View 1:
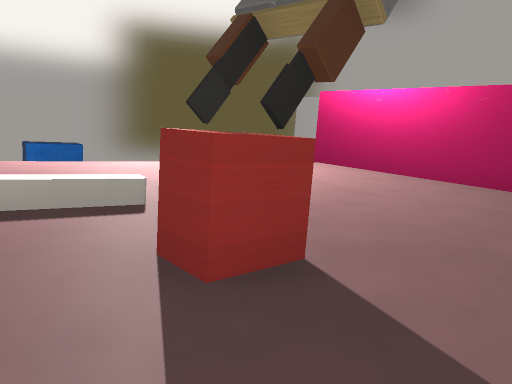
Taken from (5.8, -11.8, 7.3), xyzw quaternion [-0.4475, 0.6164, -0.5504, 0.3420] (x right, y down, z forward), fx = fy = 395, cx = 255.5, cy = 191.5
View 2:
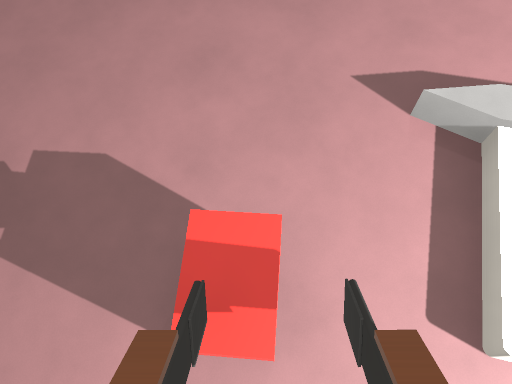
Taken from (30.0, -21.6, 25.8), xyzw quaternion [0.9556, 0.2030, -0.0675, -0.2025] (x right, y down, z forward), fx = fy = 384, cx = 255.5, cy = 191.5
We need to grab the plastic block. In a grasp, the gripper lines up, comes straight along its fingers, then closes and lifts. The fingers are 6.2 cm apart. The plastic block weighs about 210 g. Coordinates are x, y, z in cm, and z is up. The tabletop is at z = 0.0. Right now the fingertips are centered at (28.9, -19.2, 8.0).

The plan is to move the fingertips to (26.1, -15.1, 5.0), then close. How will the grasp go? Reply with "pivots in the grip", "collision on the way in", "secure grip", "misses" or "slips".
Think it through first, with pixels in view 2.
Open fingertips: (204, 223) and (312, 221)
Their height above the table: 5.0 cm
Way in: a finger hits the plastic block at (193, 266).
Answer: collision on the way in
